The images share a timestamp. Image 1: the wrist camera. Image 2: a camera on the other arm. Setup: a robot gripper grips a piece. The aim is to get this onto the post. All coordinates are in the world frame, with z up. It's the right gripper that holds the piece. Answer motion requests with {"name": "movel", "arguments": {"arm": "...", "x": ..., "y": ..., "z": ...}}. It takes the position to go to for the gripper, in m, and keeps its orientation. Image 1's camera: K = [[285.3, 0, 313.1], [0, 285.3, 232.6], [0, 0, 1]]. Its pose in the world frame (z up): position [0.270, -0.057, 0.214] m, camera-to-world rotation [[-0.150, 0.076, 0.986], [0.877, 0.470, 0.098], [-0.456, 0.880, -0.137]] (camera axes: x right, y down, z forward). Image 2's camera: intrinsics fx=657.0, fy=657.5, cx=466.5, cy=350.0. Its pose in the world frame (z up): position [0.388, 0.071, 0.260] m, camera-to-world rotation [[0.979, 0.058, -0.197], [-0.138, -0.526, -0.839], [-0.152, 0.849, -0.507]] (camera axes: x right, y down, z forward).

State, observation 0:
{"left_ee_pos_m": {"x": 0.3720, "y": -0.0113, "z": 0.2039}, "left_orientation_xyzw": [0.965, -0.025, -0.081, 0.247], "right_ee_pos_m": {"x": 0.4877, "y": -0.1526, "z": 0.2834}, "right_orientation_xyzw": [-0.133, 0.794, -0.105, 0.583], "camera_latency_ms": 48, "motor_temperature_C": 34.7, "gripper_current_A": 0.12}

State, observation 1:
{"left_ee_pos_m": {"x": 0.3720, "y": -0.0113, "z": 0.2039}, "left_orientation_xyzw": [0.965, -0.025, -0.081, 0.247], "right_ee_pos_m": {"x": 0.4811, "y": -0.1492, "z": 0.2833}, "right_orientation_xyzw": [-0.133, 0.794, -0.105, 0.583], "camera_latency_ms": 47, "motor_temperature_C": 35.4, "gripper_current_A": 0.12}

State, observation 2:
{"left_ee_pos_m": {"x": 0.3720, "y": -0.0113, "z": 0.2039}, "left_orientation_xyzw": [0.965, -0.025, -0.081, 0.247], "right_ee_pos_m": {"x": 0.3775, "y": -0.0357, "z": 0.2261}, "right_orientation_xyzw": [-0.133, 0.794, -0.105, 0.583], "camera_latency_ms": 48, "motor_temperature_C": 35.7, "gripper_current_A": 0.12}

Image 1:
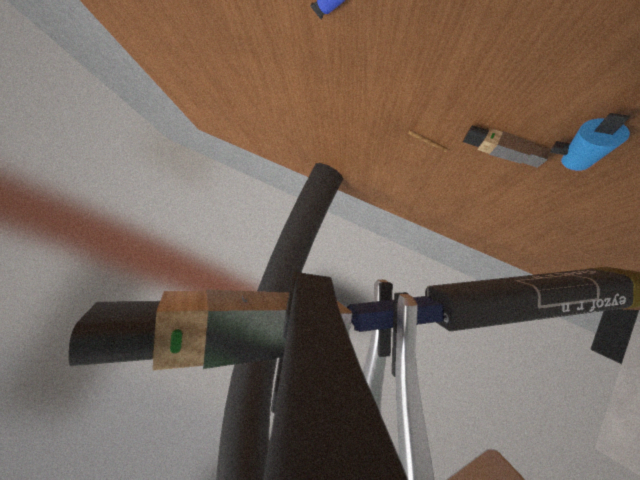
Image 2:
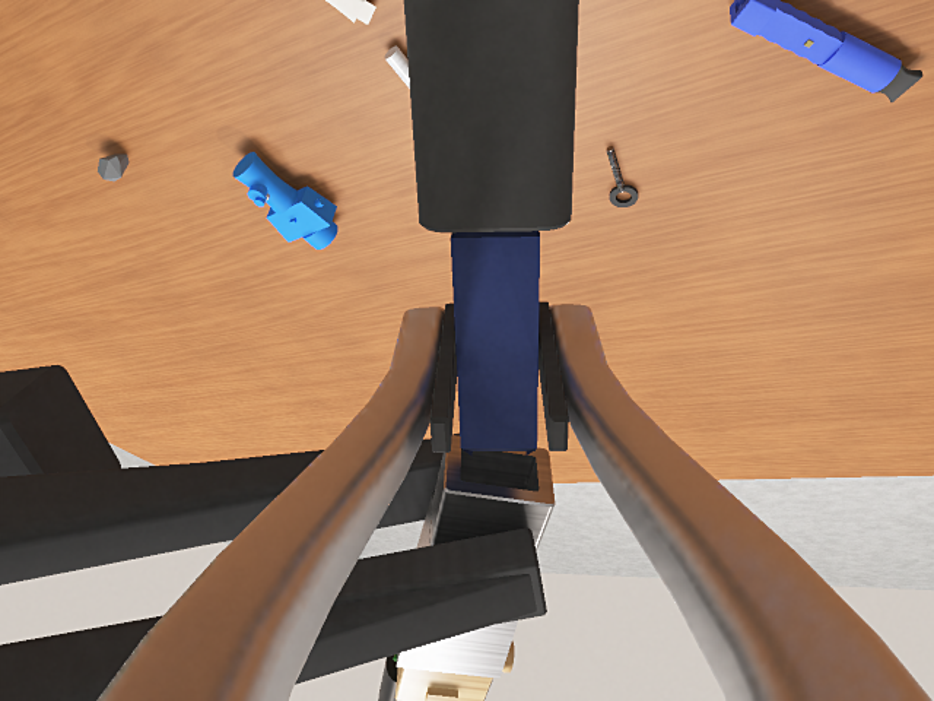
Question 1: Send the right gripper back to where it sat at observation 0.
{"name": "movel", "arguments": {"arm": "right", "x": 0.4877, "y": -0.1526, "z": 0.2834}}

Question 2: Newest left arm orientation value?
[0.965, -0.025, -0.081, 0.247]

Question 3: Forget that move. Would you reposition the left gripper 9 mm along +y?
{"name": "movel", "arguments": {"arm": "left", "x": 0.3720, "y": -0.0023, "z": 0.2039}}
